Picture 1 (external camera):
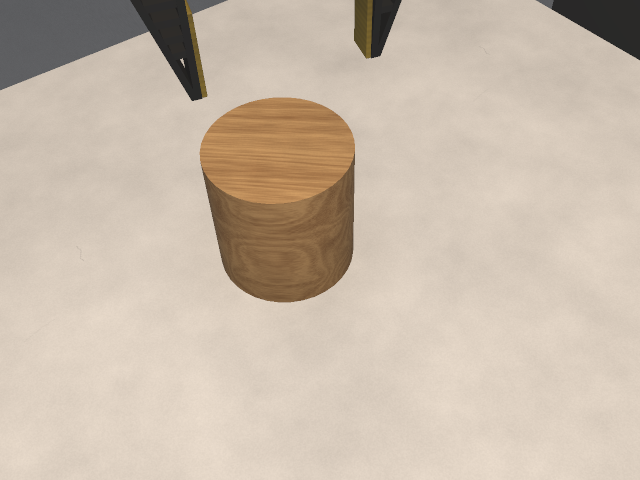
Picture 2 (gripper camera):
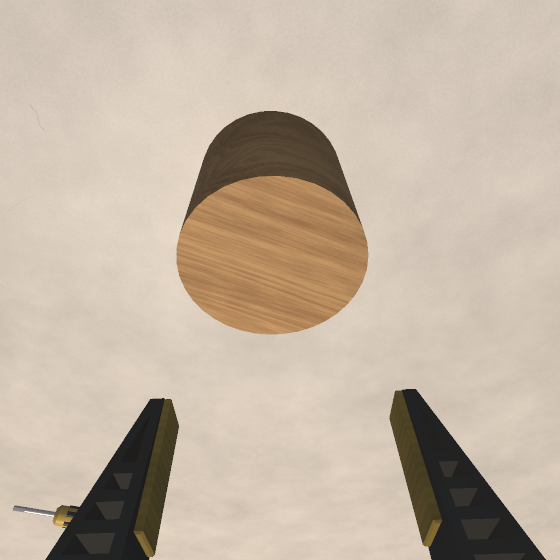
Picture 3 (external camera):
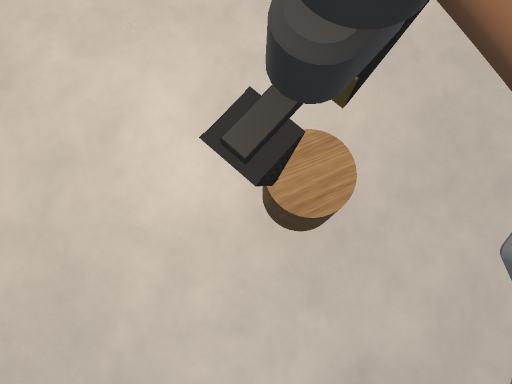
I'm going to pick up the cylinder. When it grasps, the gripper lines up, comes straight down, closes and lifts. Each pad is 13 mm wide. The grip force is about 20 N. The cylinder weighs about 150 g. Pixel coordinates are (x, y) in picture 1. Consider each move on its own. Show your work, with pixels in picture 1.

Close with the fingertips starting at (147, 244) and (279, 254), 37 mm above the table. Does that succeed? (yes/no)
Way in: a finger hits the cylinder at (277, 204).
Answer: no

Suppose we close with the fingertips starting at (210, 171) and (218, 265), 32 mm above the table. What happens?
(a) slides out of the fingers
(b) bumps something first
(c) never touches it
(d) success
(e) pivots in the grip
Way in: clear.
The fingers overlap it by 38 mm from their tips.
They meet a corner or a slope.
That's too steep for friction to hold.
Answer: a
